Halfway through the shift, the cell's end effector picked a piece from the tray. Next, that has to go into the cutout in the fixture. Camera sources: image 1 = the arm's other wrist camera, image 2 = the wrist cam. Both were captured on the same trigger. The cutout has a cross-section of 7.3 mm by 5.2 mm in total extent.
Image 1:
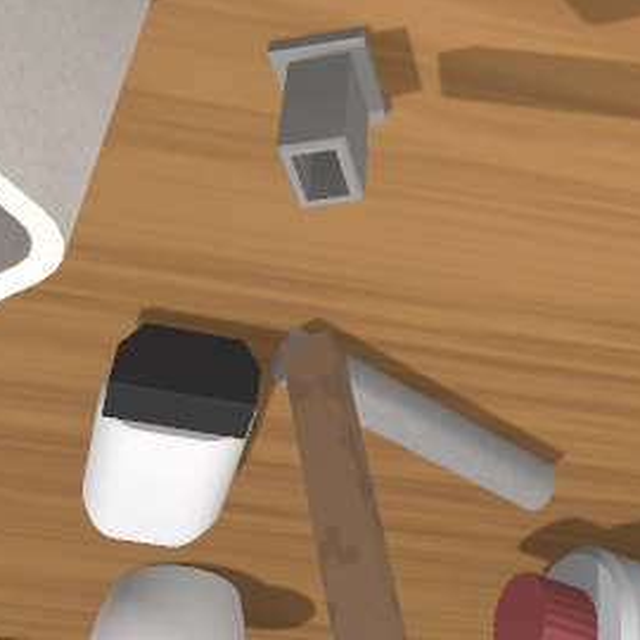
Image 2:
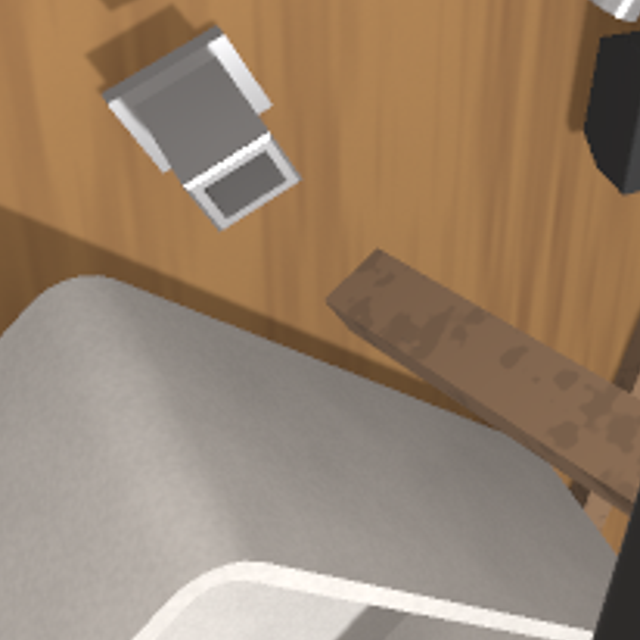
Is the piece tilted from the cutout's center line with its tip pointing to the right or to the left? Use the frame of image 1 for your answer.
Left

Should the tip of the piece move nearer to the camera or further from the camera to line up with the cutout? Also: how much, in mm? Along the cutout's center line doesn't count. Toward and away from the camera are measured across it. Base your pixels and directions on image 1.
3.7 mm nearer

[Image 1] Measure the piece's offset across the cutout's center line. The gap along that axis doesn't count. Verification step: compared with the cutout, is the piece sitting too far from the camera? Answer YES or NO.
YES

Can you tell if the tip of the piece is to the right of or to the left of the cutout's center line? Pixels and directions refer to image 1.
Right

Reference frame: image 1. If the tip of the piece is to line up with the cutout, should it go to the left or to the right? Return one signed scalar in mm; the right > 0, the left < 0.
-0.8

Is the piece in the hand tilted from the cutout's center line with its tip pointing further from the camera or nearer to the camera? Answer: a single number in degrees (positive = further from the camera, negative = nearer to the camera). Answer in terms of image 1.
-10

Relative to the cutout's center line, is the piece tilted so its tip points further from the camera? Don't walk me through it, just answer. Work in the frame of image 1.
No
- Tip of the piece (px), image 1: [313, 351]
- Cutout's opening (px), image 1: [321, 175]
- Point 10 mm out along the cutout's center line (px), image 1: [314, 242]
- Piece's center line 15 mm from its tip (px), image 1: [343, 501]
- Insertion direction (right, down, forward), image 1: [0.00, -0.62, 0.78]
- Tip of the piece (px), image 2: [363, 289]
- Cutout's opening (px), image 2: [245, 184]
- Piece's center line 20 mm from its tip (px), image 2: [486, 365]
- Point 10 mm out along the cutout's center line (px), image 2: [283, 241]
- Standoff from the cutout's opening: 21.1 mm
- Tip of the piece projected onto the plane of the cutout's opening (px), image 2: [279, 167]
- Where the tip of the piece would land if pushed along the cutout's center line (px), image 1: [326, 199]

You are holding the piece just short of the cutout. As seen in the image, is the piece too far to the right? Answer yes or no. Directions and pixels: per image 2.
Yes
